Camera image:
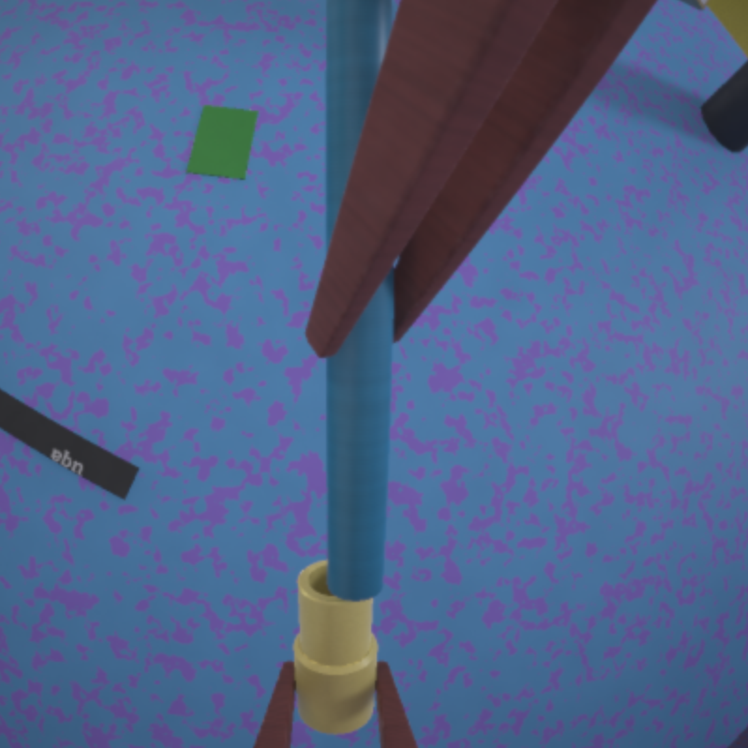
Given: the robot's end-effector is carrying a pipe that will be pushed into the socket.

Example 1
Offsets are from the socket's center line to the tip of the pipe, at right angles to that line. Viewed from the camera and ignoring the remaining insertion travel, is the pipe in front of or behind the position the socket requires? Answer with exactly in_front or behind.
in_front

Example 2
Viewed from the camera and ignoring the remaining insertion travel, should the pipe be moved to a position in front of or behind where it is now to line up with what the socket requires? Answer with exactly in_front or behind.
behind

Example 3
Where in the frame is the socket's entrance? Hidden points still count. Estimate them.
(335, 579)

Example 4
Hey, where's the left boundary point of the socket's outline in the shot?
(308, 579)

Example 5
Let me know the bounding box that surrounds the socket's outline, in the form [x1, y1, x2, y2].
[308, 564, 362, 596]

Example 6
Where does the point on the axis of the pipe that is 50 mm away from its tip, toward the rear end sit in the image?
(359, 322)

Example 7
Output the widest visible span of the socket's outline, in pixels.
55 px

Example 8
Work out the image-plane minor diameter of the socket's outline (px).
32 px

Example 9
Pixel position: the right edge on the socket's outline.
(362, 579)

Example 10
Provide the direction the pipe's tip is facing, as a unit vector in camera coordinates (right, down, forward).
[0.00, 0.99, 0.15]

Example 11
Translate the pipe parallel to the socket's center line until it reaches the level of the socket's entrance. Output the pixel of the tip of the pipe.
(355, 592)
